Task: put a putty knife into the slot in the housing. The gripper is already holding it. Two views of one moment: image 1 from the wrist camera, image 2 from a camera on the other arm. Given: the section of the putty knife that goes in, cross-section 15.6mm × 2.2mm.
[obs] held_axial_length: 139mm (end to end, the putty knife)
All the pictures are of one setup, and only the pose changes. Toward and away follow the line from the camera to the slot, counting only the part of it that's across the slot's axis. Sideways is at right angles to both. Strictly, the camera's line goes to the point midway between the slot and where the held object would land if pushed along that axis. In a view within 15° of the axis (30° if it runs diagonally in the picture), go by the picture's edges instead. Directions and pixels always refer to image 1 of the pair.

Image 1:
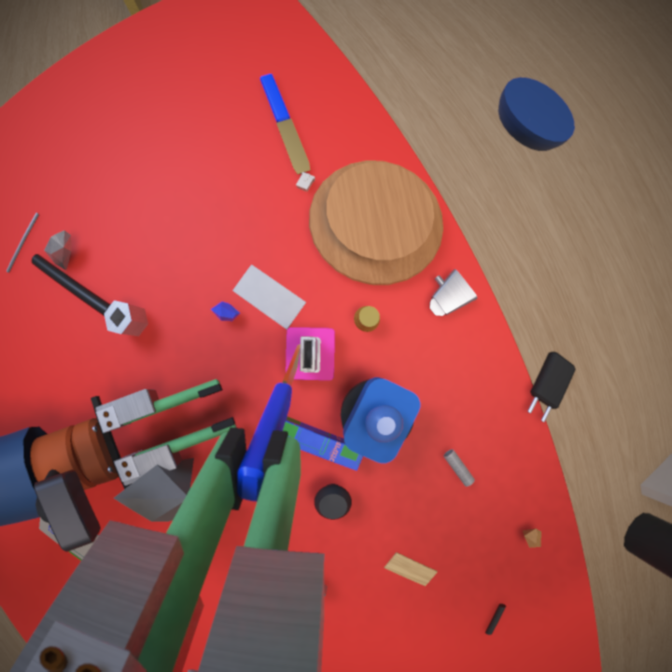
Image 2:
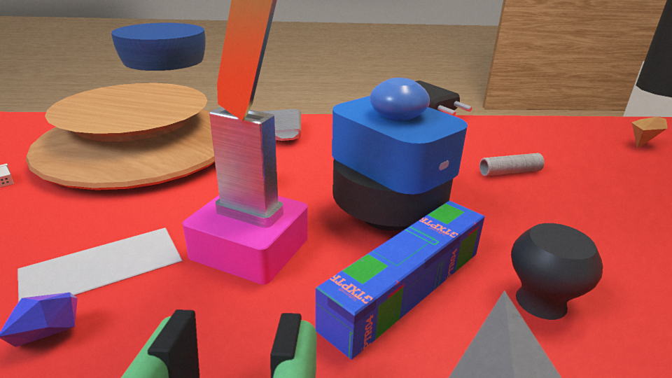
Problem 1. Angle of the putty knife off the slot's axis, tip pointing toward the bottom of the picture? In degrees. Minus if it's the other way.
-19
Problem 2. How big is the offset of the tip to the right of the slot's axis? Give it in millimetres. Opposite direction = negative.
-6
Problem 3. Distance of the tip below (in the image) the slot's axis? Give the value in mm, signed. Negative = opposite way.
-1
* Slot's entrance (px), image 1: x=307, y=354

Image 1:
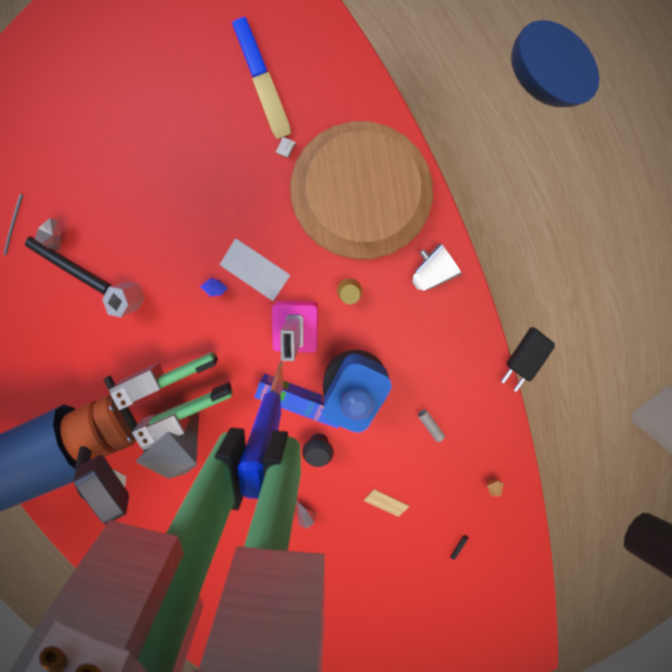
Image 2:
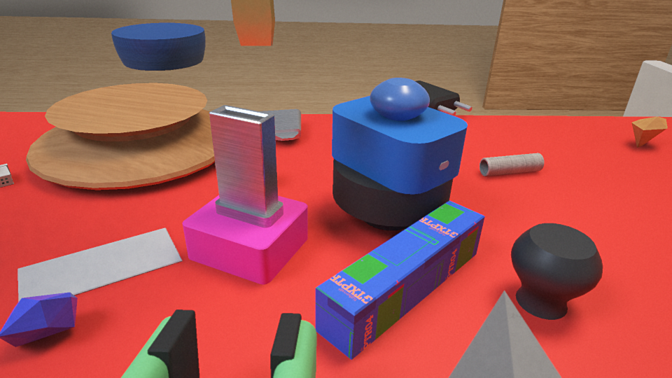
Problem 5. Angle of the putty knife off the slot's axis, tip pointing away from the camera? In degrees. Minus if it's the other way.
8
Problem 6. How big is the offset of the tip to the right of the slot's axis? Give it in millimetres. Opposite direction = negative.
4
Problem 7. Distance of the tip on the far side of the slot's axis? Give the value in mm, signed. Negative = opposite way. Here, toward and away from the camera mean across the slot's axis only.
8
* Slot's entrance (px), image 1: x=287, y=346

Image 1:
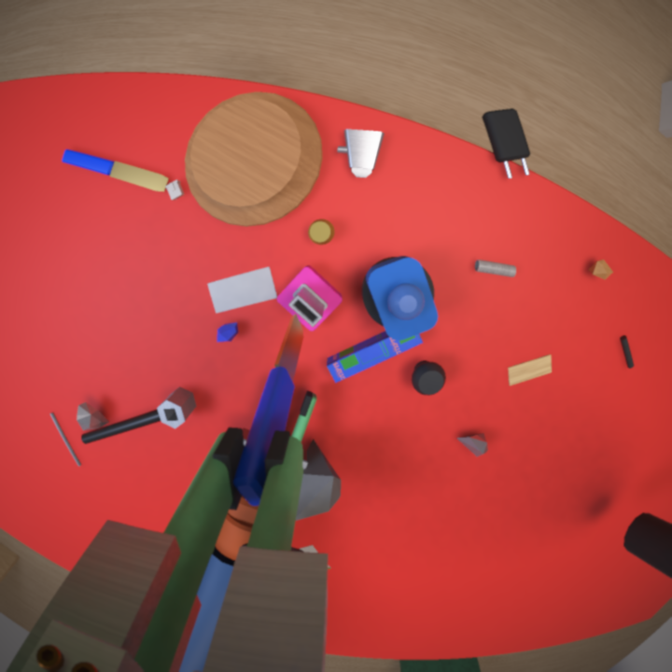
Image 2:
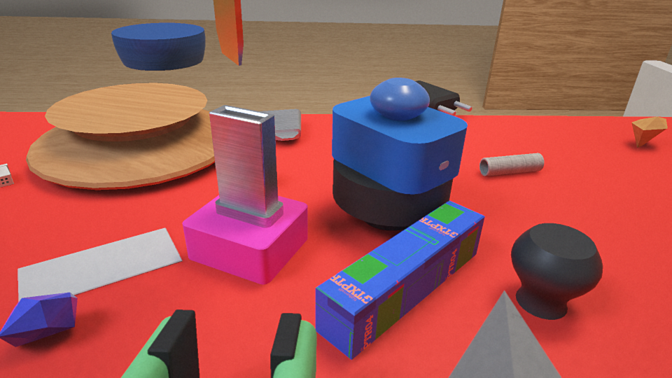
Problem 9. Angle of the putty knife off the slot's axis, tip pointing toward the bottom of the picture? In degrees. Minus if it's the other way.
-10
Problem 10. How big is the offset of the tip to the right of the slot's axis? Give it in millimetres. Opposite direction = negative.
-2
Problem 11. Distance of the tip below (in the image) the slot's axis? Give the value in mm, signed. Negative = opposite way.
3
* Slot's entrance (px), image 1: x=305, y=311

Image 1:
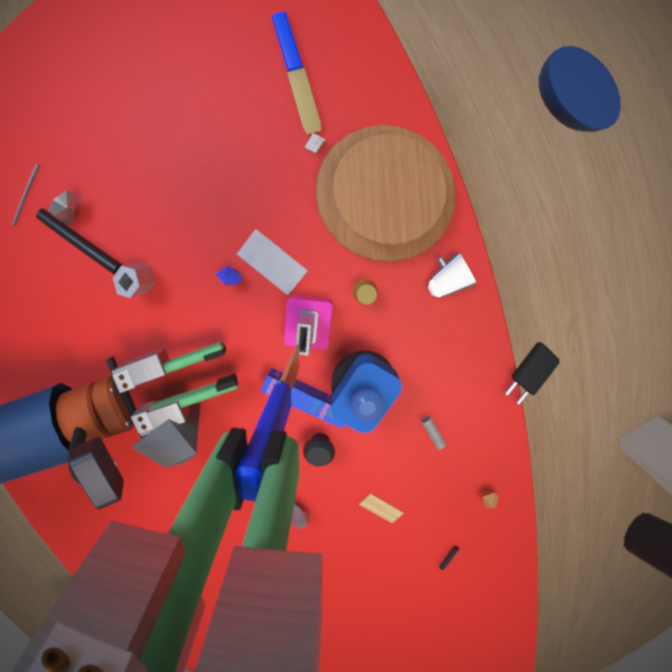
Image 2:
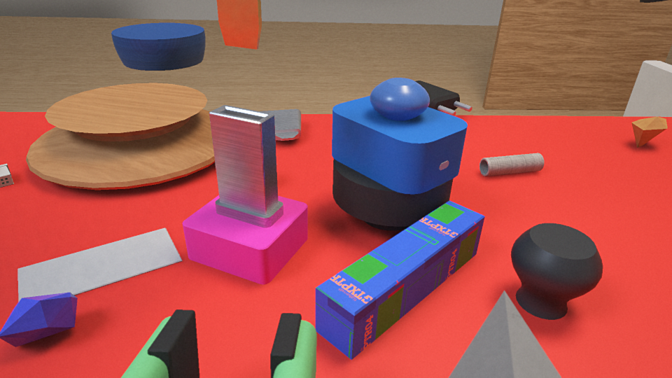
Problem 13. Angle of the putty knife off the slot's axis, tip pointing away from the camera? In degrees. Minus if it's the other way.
-1
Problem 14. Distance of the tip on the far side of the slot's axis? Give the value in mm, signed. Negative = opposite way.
2
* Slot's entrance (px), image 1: x=302, y=339

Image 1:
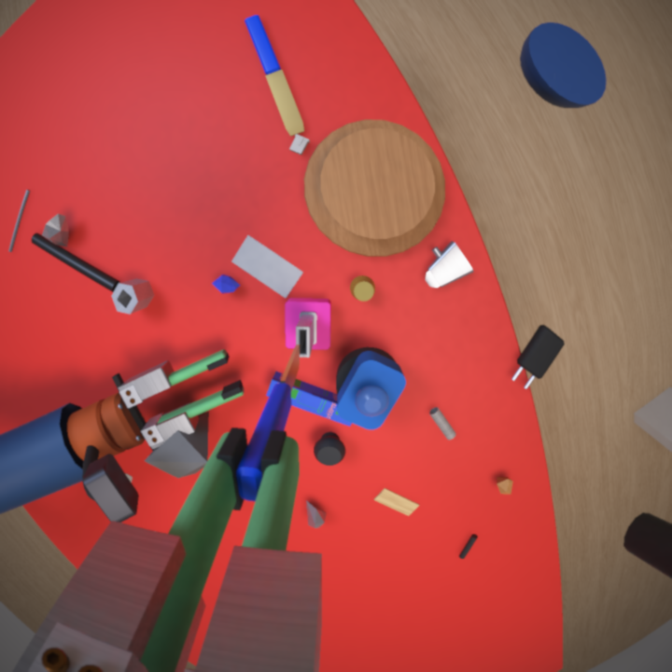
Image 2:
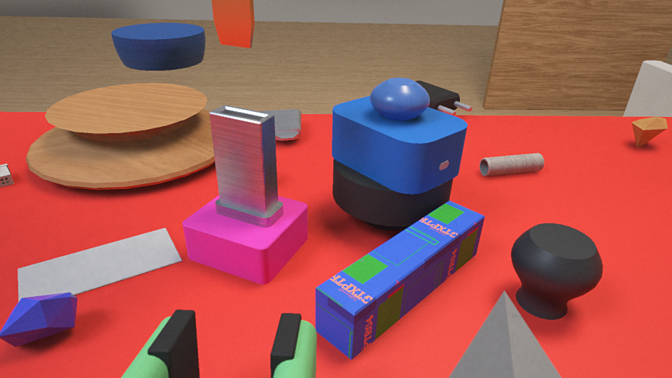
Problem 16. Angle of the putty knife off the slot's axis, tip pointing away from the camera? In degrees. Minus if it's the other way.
0
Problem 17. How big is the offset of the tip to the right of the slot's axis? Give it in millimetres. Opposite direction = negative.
0
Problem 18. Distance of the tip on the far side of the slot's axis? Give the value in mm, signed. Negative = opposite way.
0
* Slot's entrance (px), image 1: x=302, y=342

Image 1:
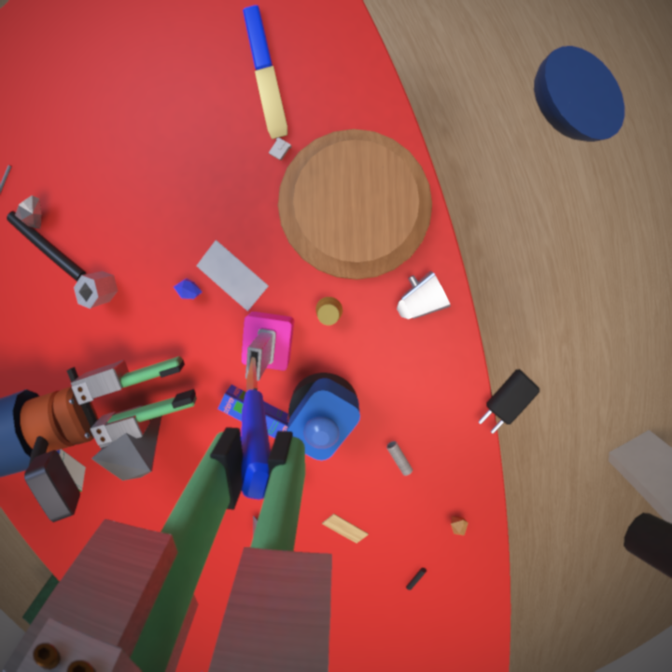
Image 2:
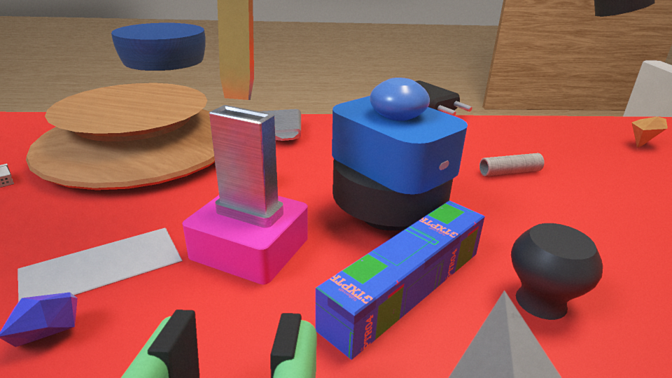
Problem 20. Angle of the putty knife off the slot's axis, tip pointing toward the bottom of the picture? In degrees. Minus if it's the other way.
4
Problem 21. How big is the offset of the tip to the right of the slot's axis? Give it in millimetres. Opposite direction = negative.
-1
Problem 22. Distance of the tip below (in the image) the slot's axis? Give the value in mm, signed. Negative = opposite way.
-1
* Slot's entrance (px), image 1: x=253, y=364
